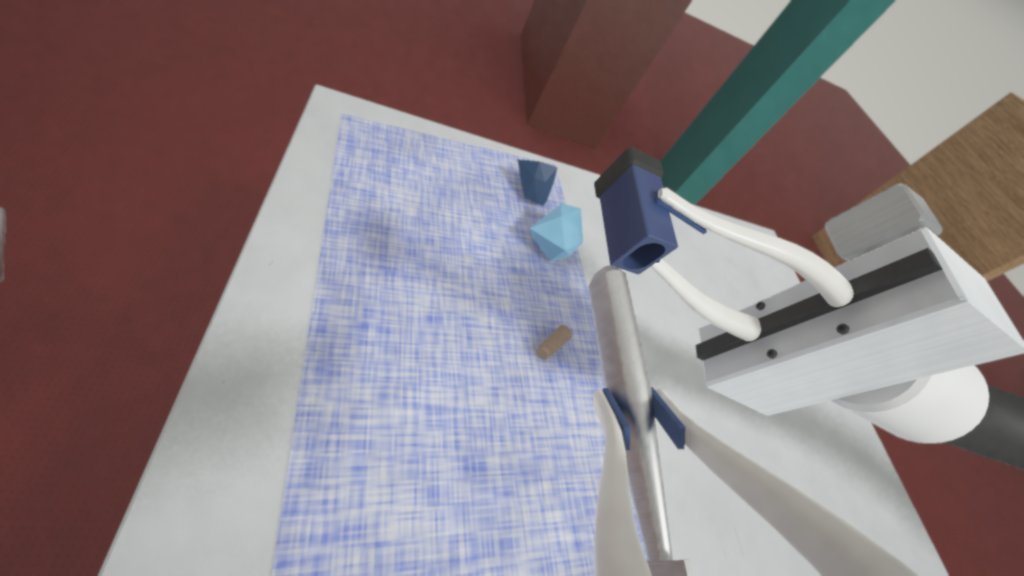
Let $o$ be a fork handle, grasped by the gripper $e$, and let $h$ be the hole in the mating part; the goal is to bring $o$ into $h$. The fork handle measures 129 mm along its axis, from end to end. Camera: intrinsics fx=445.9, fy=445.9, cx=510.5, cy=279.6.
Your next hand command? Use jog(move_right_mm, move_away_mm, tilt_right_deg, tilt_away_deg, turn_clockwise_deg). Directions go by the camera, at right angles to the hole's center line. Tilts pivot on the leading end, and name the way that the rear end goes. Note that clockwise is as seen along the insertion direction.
jog(14.9, 8.0, -2, -2, 0)
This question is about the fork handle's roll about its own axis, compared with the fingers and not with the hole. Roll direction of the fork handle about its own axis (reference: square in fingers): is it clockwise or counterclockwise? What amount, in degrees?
Clockwise, 29°
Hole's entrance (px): (643, 256)
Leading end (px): (605, 272)
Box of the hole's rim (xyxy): [622, 243, 665, 269]
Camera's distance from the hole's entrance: 18.1 cm
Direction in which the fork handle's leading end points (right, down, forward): [-0.06, -0.86, 0.51]
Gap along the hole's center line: 9.1 mm
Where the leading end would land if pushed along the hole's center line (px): (602, 252)
